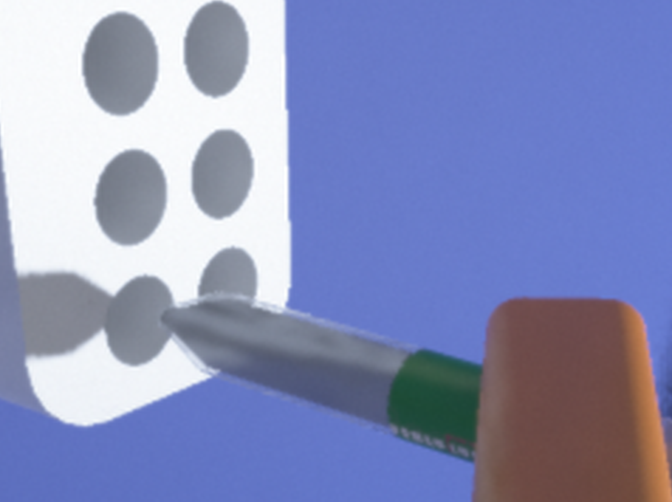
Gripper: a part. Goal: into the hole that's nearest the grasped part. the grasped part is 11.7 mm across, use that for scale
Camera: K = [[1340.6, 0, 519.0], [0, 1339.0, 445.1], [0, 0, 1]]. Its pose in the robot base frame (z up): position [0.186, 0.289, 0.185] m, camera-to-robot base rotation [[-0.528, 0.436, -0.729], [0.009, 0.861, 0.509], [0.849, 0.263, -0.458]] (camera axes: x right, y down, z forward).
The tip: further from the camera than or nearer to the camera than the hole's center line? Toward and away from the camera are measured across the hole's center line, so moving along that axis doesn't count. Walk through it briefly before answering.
Tip at (164, 316), hole at (141, 320)
Gap along the axis ≈ 5.0 mm
Pushed straight in, it lands at (138, 308)
Its miss has a component of 5.9 px nearer to the camera
Scale that way ≈ 5.06 px/mm
Offset = 5.9 / 5.06 = 1.2 mm
Final answer: nearer

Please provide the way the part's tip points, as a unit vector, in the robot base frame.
[-0.03, 0.01, -1.00]

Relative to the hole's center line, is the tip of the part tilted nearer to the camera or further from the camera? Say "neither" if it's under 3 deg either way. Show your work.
If it were straight, the part would be seen about 47° from end-on
It's seen about 45° from end-on
Its back end leans 47 - 45 = 2° nearer to the camera, so its tip points further from the camera
Final answer: neither

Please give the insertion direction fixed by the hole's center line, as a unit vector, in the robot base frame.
[0.00, 0.00, -1.00]
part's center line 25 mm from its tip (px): (297, 357)
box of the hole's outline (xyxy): [104, 274, 175, 366]
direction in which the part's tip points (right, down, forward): [-0.83, -0.27, 0.48]
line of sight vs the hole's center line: 46 deg
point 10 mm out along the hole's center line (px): (192, 336)
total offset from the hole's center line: 2.0 mm
